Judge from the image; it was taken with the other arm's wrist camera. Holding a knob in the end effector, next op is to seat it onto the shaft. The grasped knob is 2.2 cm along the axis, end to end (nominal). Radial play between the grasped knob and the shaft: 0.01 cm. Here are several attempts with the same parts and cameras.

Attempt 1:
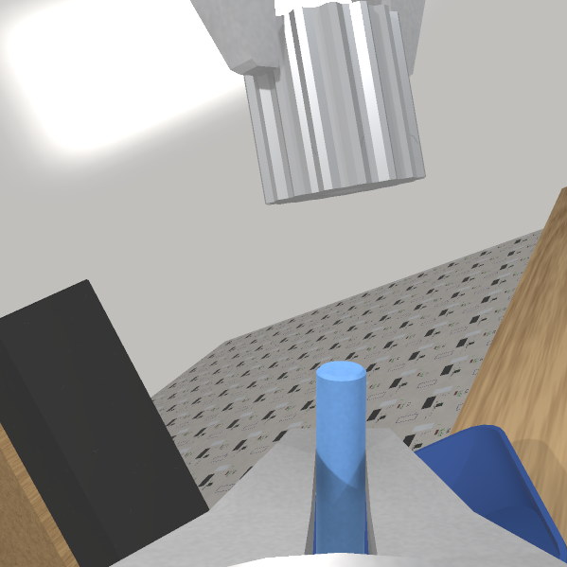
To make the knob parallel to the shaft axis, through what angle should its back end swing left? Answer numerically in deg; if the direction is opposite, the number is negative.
-10
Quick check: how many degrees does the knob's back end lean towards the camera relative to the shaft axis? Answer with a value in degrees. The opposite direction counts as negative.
-6
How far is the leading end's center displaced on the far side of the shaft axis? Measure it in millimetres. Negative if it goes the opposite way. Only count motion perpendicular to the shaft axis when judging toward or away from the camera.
-4.0
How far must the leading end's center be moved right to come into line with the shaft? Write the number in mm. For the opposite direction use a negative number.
-0.4
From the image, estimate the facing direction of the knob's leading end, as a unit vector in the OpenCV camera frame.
[0.17, 0.99, 0.01]

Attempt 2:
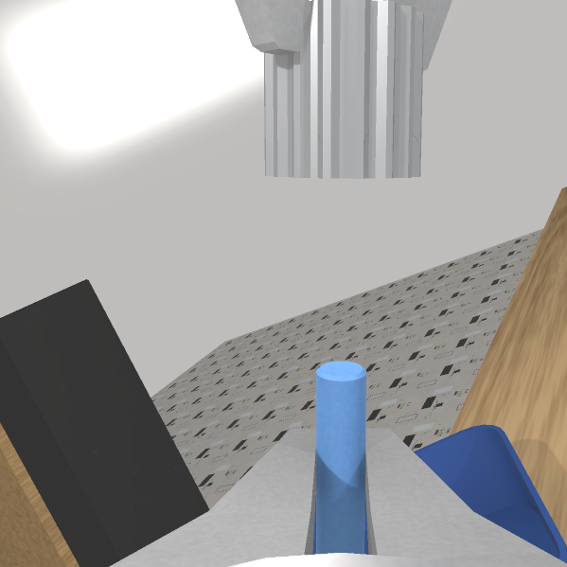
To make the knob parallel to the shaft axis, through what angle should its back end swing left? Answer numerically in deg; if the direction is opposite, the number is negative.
0
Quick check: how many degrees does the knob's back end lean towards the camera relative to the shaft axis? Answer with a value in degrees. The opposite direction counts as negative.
0
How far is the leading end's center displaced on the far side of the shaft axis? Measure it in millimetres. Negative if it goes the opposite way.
0.0
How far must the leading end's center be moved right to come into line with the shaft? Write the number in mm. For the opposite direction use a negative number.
0.0
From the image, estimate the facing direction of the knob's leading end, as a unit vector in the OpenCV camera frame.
[-0.01, 0.99, 0.12]

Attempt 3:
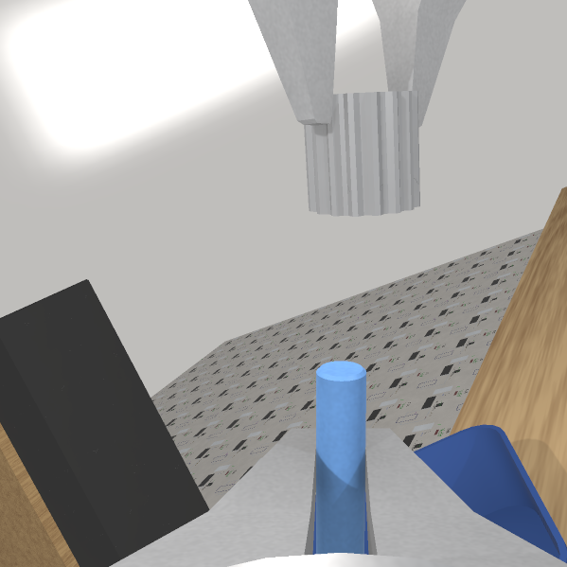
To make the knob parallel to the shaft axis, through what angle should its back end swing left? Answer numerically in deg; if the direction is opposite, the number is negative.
-3
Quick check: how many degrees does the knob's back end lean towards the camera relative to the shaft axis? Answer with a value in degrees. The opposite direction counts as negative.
5
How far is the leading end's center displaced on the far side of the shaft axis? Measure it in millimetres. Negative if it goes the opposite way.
32.7
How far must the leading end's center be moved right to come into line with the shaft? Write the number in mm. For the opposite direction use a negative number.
-3.6
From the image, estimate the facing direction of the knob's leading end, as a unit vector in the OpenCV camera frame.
[0.05, 0.98, 0.20]

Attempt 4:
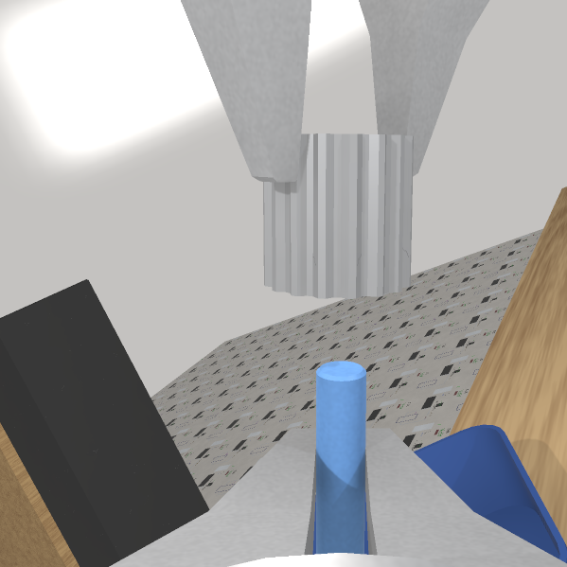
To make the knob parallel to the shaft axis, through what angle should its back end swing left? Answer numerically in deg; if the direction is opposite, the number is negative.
0
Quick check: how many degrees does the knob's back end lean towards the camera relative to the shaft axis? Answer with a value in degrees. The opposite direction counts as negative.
0
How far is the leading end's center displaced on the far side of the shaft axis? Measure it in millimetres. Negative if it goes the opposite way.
3.2
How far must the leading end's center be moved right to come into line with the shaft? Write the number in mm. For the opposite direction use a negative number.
0.7
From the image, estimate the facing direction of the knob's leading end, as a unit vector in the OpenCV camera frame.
[-0.01, 0.99, 0.12]
